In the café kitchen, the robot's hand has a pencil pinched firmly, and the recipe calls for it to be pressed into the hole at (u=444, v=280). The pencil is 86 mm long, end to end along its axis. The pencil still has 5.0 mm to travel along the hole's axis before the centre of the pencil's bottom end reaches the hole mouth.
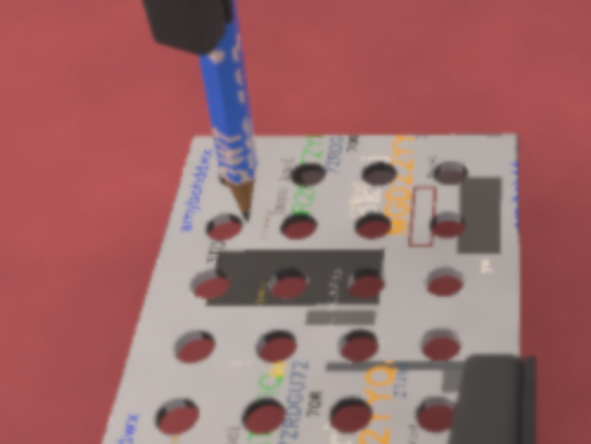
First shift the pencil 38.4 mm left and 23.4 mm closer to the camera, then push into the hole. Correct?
Not yet. That move goes the wrong way. Tilt the pencil's back end 5.4° left and 8.8° farther from the camera, pivoting on its lower end. Shift the pencil 38.4 mm right and 23.4 mm closer to the camera. Then push it straight in.
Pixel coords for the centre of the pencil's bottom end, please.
(247, 220)
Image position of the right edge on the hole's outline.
(463, 277)
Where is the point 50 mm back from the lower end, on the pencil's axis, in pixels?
(220, 53)
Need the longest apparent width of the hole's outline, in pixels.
39 px
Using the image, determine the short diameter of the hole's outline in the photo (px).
30 px
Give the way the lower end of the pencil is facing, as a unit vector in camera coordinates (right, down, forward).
[-0.12, 0.55, 0.83]
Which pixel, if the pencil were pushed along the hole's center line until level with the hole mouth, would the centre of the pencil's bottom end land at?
(251, 236)
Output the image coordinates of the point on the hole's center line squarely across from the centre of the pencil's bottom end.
(443, 265)
